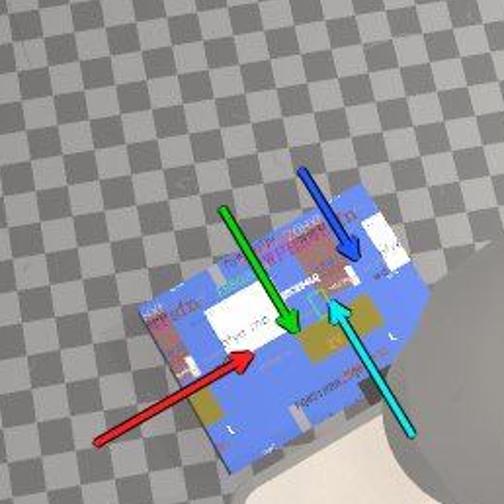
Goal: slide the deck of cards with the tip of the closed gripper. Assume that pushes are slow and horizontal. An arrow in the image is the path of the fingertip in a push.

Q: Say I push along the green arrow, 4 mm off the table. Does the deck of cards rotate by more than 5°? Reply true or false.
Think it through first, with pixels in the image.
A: The push goes from [222, 209] to [294, 329].
In the image, it goes mostly down.
The center of mass is at [296, 327].
The push's line passes through the center of mass.
Pushing down, through the center of mass, slides it with almost no turn.
Answer: false
